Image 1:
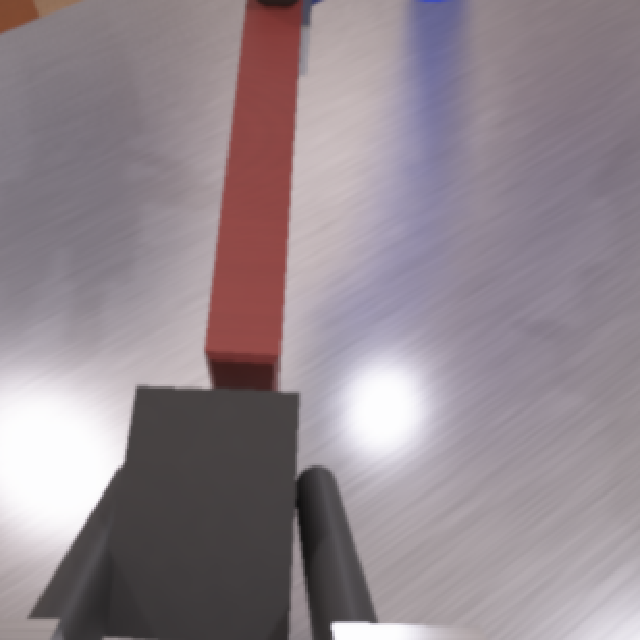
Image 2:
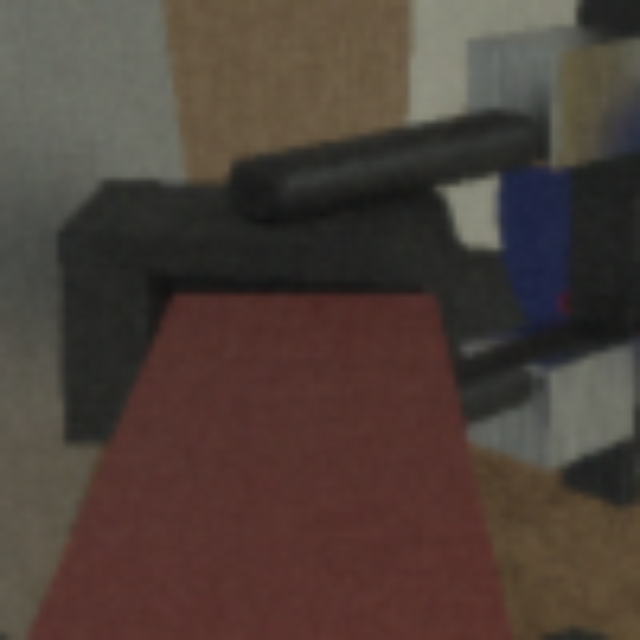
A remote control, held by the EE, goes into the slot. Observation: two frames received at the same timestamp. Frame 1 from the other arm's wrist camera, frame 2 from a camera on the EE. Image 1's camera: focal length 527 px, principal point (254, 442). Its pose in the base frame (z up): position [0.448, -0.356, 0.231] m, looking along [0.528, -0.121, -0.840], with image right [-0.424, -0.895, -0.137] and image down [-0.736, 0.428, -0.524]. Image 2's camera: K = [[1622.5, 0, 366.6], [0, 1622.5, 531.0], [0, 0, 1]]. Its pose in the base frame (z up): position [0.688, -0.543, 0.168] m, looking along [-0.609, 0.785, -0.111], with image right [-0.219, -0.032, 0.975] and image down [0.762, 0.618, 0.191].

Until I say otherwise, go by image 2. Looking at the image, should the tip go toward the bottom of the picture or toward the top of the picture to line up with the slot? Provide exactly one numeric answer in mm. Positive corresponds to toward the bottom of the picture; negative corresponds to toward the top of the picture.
2.4
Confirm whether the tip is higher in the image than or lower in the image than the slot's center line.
higher
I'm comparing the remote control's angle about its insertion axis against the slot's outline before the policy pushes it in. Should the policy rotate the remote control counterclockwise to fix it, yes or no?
No.
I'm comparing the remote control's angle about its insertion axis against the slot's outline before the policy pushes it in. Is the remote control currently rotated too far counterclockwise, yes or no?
Yes.
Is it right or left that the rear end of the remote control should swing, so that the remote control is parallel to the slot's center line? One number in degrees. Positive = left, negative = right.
1
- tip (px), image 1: (244, 396)
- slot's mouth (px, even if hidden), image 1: (232, 437)
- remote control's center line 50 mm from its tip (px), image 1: (258, 234)
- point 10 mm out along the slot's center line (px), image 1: (235, 400)
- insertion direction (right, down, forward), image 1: [-0.07, 0.93, -0.36]
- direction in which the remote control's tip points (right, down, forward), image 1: [-0.07, 0.93, -0.35]
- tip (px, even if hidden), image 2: (305, 347)
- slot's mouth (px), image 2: (284, 346)
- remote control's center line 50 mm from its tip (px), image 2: (296, 457)
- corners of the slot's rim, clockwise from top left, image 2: (147, 272), (423, 285), (415, 417), (148, 406)
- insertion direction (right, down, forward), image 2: [0.00, -0.36, 0.93]
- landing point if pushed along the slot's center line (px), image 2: (307, 331)
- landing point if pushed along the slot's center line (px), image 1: (241, 432)
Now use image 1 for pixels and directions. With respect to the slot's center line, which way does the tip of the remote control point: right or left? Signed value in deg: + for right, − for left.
0
